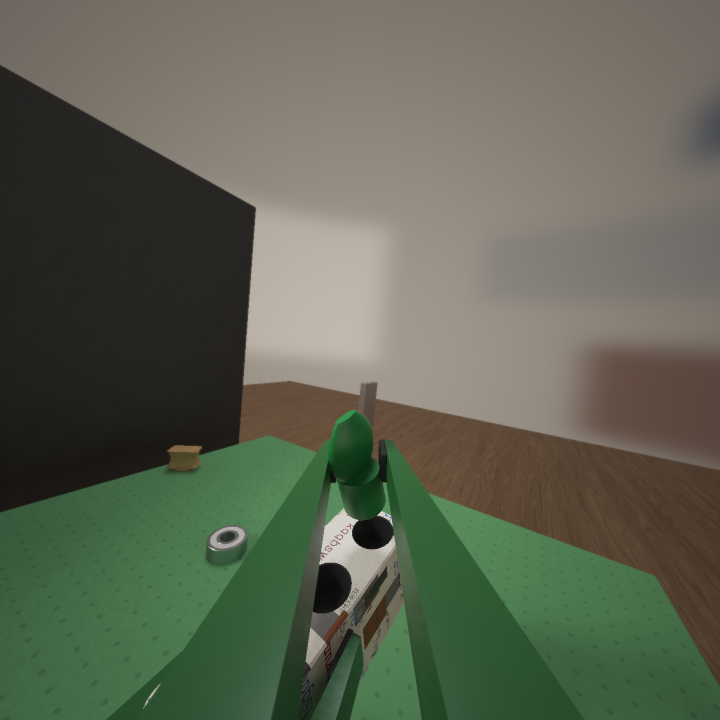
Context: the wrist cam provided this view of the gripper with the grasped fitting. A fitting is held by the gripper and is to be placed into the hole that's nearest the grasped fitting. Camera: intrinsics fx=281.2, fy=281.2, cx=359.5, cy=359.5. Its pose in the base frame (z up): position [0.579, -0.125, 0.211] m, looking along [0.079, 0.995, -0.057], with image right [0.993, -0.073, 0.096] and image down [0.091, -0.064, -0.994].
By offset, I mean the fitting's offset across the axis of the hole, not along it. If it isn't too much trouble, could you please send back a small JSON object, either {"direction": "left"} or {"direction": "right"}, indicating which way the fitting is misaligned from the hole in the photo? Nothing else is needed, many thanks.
{"direction": "left"}
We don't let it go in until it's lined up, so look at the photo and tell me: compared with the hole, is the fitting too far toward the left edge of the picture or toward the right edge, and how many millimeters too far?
Toward the left edge, 2.5 mm
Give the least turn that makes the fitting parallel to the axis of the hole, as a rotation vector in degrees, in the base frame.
[-4, 6, 0]
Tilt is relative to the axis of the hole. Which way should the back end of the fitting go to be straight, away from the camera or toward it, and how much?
Away from the camera, 4 degrees.
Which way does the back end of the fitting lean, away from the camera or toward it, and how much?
Toward the camera, 4 degrees.
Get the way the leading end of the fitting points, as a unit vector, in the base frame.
[0.29, 0.22, -0.93]
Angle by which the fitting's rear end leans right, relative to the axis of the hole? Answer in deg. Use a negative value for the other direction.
-6
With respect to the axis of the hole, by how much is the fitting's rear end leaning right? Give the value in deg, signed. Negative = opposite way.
-6
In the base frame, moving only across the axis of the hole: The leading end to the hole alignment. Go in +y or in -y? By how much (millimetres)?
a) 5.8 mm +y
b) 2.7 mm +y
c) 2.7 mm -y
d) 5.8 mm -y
a
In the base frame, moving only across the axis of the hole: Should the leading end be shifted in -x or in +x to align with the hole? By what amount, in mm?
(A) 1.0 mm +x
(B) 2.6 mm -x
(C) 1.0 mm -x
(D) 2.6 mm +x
D
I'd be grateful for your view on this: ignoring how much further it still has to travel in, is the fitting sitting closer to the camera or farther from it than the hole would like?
closer
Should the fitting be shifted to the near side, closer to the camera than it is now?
No
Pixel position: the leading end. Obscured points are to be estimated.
(365, 503)
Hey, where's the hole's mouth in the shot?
(372, 531)
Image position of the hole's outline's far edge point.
(371, 515)
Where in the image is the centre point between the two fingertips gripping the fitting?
(358, 451)
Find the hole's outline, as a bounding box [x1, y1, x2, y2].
[352, 515, 392, 548]
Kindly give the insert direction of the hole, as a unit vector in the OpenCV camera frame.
[0.08, 0.97, 0.23]
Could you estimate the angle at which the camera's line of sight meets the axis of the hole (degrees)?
46°
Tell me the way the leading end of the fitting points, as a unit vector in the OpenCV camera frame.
[0.18, 0.94, 0.29]
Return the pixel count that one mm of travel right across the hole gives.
2.0
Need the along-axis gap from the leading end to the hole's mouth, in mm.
21.8 mm
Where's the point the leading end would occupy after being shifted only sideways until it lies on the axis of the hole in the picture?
(369, 493)
